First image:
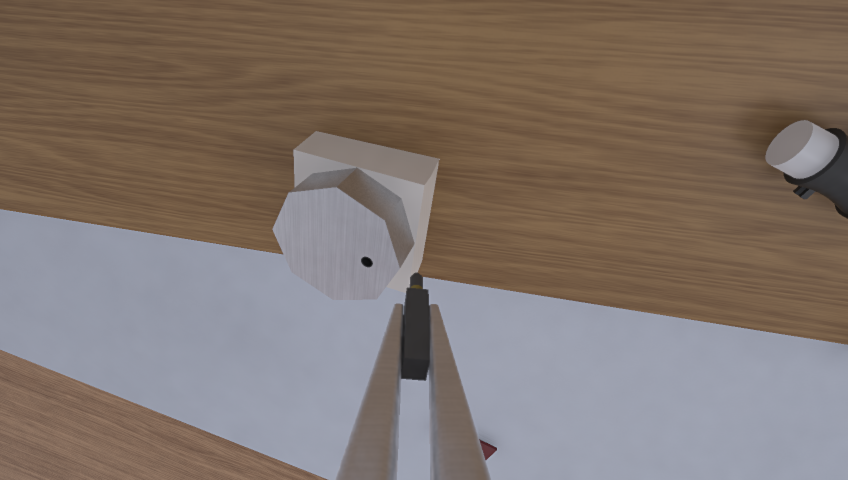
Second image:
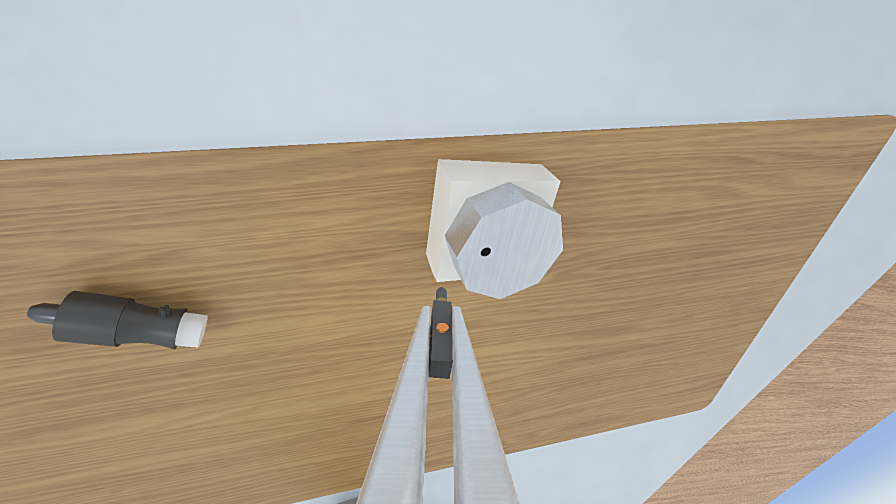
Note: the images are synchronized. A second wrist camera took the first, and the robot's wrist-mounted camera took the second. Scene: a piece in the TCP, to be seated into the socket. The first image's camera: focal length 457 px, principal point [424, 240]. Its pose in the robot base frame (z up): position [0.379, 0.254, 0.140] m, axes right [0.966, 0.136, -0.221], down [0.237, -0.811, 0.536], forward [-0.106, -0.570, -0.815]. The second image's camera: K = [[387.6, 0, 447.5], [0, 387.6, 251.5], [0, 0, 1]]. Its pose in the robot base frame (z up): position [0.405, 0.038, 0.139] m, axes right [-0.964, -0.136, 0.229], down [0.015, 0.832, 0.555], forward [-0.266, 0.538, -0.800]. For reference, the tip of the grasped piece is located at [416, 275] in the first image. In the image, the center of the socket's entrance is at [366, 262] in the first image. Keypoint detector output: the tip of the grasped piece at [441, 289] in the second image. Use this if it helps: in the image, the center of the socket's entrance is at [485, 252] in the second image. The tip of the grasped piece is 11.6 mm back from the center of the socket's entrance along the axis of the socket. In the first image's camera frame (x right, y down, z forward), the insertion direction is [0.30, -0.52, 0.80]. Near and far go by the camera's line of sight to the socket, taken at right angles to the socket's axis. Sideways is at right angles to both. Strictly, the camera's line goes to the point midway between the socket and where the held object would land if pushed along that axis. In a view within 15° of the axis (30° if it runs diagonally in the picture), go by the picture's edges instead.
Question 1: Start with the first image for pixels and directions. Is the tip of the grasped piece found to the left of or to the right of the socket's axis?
Right
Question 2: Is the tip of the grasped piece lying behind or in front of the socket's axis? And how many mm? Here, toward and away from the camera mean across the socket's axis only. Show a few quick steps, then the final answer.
The first image: tip at [416, 275], socket at [366, 262]
The second image: tip at [441, 289], socket at [485, 252]
Let g be the gap along the axis, d the offset away from the first image's camera, and s the offset to the right in the first image
s ≈ 19.4 mm
In the first image it looks -6.5 mm out along the axis: 0.68 g + 0.73 d - 0.05 s = -6.5
In the second image it looks 2.7 mm out along the axis: 0.67 g - 0.39 d - 0.63 s = 2.7
Solving: g = 11.6 mm, d = -18.4 mm
Final answer: 18.4 mm in front
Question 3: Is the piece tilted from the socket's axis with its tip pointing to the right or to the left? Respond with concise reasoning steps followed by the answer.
Tip at [416, 275]
30 mm back along its center line: [415, 334]
If it were straight, that would be at [387, 329]
The difference has a component of 25.9 px to the right
At about 3.11 px/mm, that's 25.9 / 3.11 = 8.3 mm
Its tail end leans asin(8.3 / 30) = 16° that way, so its tip points to the left
Final answer: Left
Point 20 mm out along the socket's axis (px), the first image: [346, 291]
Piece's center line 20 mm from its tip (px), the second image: [441, 321]
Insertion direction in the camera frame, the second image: [-0.30, -0.55, 0.78]
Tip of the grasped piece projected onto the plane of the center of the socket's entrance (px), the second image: [434, 273]
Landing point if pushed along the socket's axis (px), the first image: [425, 258]
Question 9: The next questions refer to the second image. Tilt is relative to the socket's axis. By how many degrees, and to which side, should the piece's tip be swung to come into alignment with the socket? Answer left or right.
15 degrees, left
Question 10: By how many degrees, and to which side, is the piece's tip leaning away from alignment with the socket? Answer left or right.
15 degrees, right
